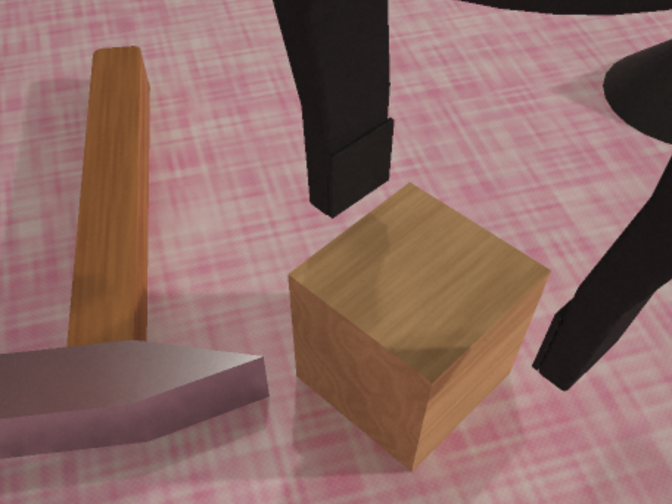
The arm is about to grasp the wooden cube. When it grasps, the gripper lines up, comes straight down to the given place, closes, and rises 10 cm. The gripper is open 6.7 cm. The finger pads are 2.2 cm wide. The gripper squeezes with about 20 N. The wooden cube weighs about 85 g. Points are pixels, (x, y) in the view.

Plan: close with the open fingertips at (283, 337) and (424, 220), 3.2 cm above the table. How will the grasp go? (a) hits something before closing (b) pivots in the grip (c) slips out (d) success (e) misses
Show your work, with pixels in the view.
Way in: clear.
The fingers overlap it by 2.0 cm from their tips.
Width at the pads: 5.1 cm
Once gripped, the pads press on it head-on.
Weight: about 85 g
Center of mass: (410, 328), 2.2 cm horizontally from the middle of where it's gripped
The pads can hold that.
Answer: d
